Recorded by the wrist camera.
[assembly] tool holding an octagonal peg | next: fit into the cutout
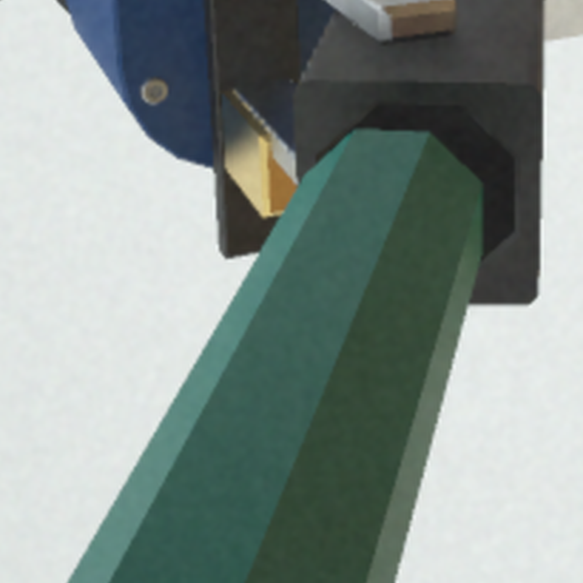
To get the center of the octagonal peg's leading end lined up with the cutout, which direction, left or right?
right

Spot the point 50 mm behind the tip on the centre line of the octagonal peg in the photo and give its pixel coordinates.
(294, 454)

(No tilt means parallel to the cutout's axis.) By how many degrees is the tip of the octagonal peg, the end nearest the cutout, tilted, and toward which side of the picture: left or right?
3.9° to the right

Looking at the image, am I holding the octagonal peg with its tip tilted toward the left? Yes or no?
No

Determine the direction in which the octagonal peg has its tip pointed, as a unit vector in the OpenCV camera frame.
[0.06, -0.32, 0.95]

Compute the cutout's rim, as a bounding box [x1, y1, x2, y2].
[322, 106, 515, 282]

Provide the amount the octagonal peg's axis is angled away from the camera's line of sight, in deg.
27.1 deg

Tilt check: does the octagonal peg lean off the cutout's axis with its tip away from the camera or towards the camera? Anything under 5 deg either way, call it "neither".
neither

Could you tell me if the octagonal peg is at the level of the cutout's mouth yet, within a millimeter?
no

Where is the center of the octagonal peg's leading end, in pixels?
(393, 213)

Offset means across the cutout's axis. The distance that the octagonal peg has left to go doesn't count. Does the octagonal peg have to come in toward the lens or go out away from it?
out

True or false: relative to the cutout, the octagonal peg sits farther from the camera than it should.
False

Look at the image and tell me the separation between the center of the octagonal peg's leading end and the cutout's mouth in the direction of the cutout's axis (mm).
12 mm

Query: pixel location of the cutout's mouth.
(419, 196)
